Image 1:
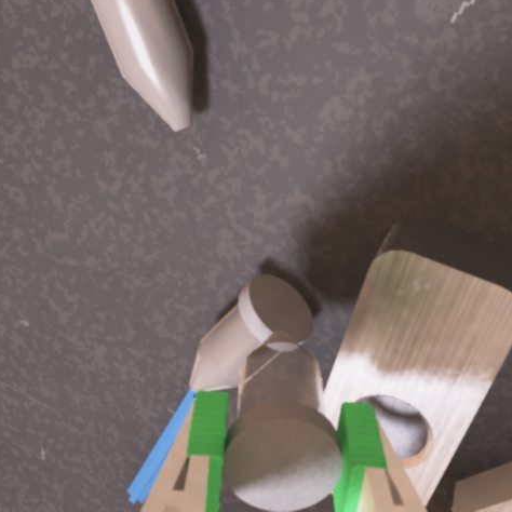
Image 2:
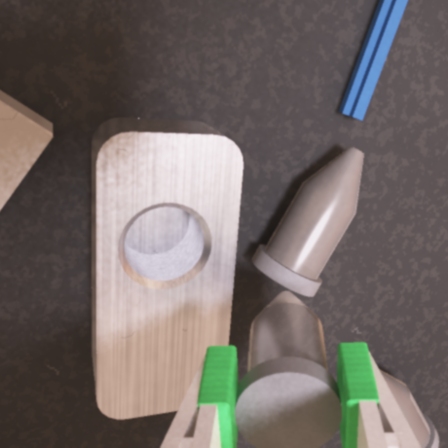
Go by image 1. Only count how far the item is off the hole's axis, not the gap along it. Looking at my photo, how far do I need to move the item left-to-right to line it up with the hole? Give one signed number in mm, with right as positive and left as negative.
+36.9 mm
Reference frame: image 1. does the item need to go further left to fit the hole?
no
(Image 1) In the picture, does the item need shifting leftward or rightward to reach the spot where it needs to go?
It needs shifting rightward.
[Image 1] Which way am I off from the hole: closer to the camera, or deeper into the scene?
Closer to the camera.
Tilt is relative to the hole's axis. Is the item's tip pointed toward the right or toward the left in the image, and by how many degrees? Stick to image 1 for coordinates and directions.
Toward the left, 20°
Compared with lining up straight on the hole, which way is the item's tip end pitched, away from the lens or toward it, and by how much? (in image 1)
Away from the lens, 8°
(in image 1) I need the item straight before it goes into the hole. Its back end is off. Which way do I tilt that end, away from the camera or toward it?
Away from the camera.
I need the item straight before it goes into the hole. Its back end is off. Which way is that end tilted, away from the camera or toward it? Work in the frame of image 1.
Toward the camera.
